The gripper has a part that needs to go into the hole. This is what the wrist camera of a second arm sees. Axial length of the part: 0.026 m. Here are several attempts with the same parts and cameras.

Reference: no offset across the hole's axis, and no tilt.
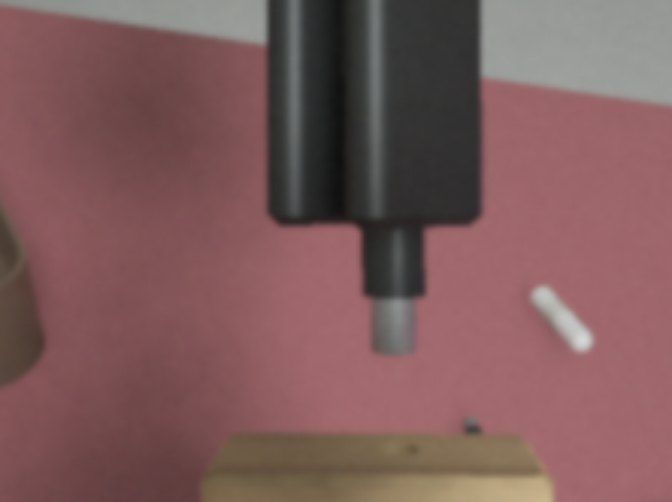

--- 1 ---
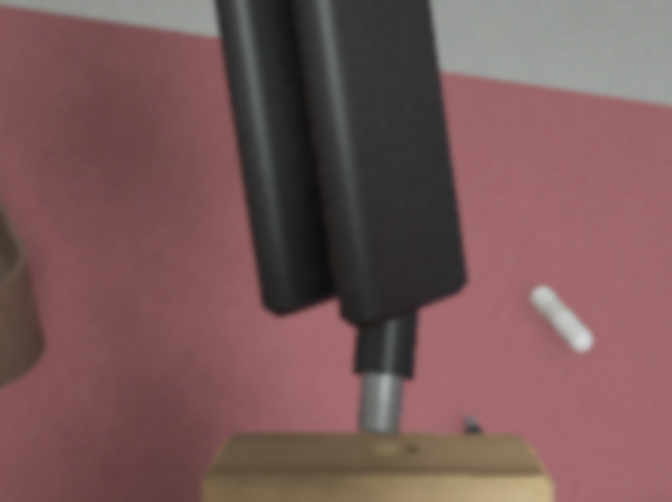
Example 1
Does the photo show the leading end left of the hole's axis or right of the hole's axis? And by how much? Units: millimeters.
2 mm left
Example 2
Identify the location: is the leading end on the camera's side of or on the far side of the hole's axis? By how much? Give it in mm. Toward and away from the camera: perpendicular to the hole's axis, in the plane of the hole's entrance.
2 mm to the far side
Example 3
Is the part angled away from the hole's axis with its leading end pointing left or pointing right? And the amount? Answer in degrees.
5° left
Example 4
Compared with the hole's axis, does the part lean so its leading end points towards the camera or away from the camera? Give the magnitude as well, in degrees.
16° towards

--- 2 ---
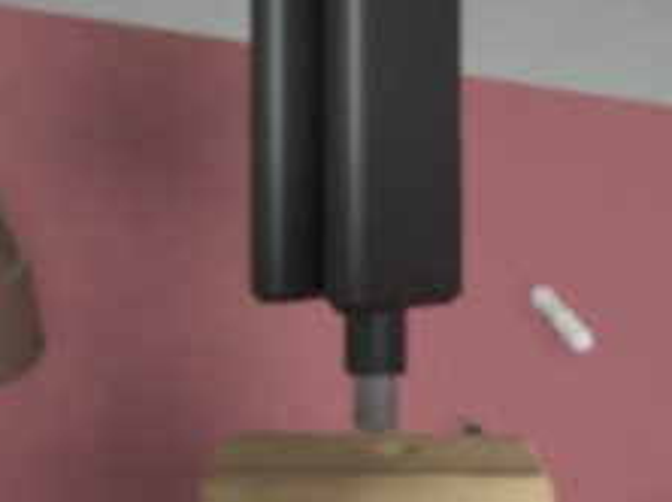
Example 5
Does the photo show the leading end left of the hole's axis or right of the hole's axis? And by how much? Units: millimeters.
2 mm left
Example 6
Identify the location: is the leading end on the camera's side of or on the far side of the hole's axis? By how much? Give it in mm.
1 mm to the far side
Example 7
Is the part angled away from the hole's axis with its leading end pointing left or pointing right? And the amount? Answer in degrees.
0°
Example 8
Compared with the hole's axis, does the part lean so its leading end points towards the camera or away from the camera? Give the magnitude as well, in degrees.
0°

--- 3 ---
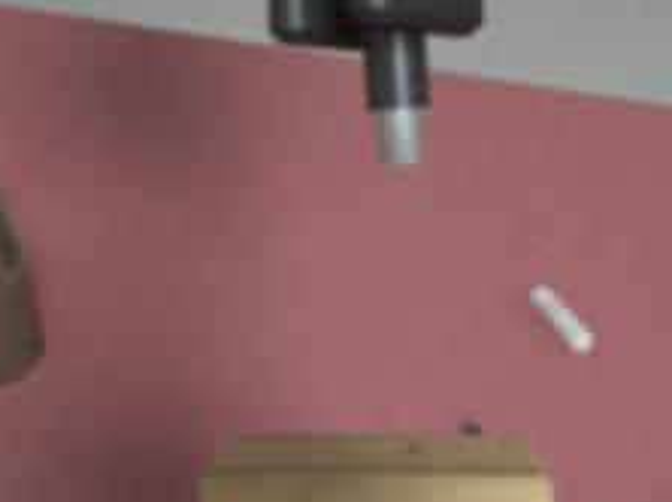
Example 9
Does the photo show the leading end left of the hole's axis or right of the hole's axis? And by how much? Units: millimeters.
1 mm right
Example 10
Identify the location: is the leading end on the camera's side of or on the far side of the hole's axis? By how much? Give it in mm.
1 mm to the far side
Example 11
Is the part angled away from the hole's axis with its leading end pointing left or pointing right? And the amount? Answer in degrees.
4° right
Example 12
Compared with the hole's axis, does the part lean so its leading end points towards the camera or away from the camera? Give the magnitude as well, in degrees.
4° away

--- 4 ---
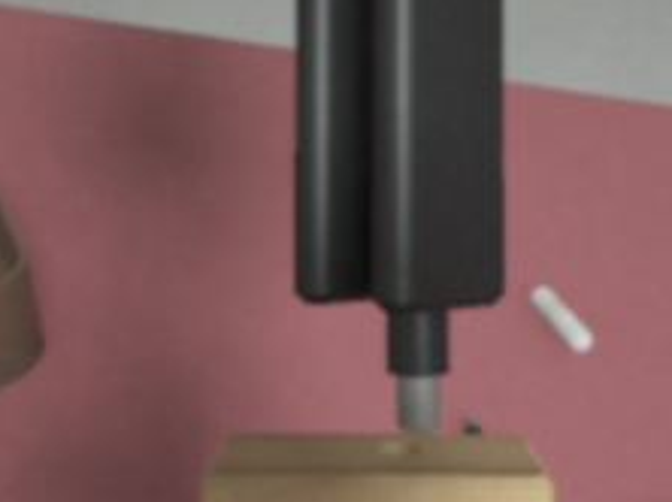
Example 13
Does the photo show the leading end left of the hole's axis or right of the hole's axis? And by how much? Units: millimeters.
3 mm right
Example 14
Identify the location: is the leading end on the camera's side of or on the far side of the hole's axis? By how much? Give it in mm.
2 mm to the far side
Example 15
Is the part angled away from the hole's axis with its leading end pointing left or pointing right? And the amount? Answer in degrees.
1° right
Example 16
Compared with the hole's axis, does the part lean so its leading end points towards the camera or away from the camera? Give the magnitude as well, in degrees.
1° towards

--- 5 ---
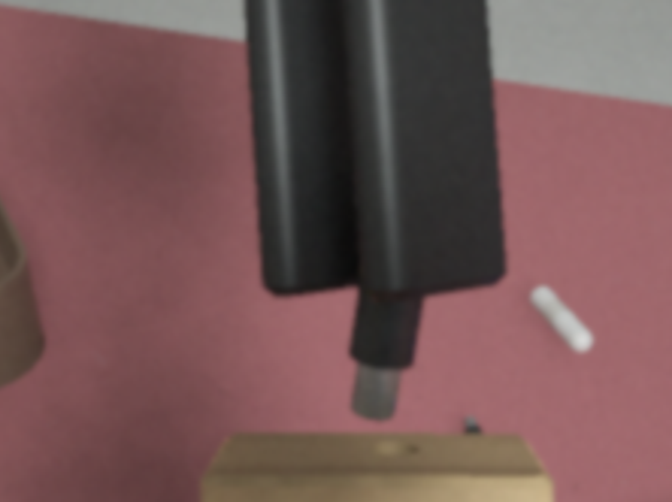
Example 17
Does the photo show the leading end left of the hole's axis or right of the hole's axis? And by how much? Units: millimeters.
2 mm left
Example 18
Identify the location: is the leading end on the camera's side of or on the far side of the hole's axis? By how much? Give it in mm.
2 mm to the camera's side
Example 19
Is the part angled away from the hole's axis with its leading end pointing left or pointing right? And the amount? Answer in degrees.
9° left
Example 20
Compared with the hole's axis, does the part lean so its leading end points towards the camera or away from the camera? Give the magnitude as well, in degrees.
10° away

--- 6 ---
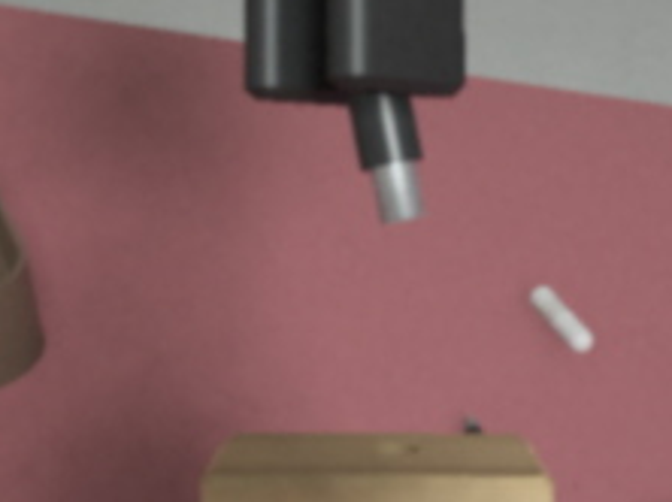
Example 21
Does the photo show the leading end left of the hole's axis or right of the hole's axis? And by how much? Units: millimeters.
1 mm right
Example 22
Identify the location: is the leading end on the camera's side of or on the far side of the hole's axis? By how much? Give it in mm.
1 mm to the camera's side
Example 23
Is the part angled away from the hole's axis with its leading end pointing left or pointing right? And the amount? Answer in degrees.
11° right
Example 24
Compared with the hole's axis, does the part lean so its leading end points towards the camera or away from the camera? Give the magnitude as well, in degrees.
2° towards
